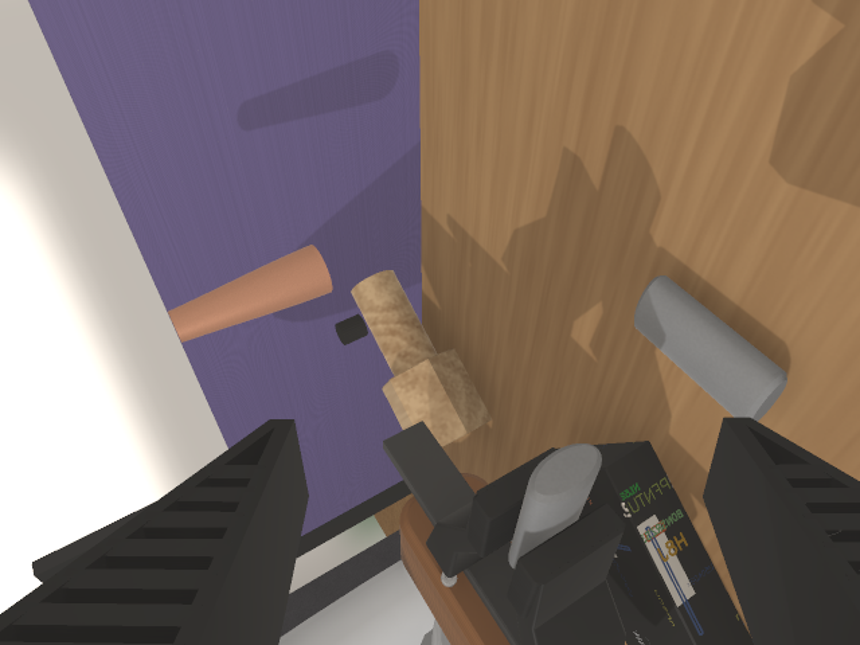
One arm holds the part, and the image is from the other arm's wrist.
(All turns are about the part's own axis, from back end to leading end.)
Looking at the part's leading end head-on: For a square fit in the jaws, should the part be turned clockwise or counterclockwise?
clockwise

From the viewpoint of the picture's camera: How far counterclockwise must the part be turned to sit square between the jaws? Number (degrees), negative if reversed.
-5

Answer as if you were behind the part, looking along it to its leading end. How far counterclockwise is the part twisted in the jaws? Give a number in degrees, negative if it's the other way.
-5
